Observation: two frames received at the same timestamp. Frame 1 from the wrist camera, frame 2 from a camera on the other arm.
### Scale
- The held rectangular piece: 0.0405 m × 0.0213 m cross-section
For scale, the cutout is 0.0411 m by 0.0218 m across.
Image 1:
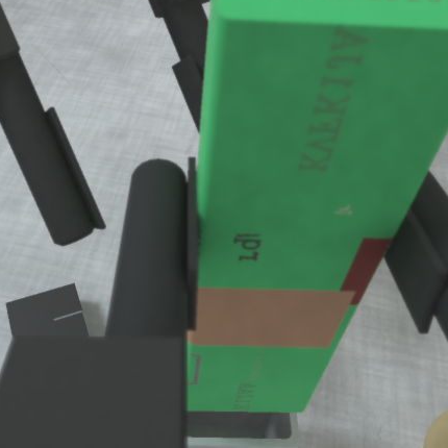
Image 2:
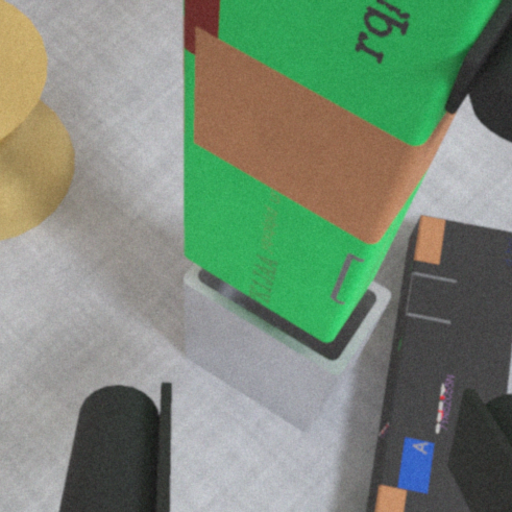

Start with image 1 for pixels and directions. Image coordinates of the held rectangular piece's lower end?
(241, 379)

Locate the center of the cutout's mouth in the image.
(230, 405)

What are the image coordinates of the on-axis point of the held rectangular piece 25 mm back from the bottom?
(251, 345)

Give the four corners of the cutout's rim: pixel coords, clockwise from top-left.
(172, 373), (285, 376), (292, 439), (171, 436)

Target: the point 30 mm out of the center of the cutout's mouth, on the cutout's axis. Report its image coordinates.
(241, 368)

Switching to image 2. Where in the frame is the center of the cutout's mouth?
(286, 286)

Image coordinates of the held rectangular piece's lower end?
(278, 264)

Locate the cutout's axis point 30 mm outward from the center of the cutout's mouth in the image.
(302, 226)

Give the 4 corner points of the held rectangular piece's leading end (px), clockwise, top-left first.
(230, 188), (376, 274), (329, 345), (180, 254)

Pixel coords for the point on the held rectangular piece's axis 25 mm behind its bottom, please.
(291, 208)

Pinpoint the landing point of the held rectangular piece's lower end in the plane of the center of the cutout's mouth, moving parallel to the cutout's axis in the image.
(272, 291)

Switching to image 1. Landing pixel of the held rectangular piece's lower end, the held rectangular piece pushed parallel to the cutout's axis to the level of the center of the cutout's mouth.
(236, 396)

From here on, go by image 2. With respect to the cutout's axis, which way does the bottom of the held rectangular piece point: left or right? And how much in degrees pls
1° left

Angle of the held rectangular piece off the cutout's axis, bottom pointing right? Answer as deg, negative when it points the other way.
-1

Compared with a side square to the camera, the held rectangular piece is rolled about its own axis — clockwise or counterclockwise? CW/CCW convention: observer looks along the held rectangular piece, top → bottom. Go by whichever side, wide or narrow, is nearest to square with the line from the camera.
clockwise

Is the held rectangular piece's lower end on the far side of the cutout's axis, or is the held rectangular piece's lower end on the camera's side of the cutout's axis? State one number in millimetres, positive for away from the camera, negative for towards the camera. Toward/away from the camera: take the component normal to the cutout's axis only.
-2

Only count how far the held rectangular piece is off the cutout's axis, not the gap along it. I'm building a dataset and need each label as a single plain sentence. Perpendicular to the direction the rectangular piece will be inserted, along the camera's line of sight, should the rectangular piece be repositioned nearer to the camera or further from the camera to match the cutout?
It should be repositioned further from the camera.

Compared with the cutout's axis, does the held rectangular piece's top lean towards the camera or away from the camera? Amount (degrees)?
0°

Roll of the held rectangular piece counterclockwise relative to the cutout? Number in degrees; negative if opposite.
0
